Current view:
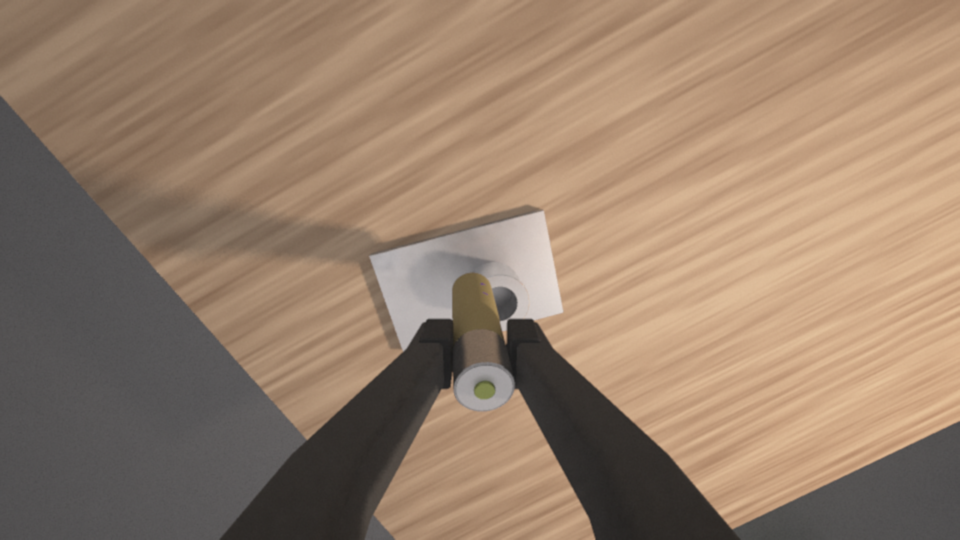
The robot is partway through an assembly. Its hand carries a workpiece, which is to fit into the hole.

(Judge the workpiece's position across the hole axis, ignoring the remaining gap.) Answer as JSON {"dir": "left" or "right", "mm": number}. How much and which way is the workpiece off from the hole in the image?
{"dir": "left", "mm": 11}
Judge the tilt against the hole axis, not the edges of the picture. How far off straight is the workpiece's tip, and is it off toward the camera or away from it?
6°, toward the camera
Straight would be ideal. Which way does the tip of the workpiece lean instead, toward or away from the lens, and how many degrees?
Toward the lens, 6°
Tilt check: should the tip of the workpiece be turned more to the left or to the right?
left
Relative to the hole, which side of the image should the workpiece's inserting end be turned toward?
Left
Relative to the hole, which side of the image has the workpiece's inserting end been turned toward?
Right
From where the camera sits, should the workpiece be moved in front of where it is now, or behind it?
behind
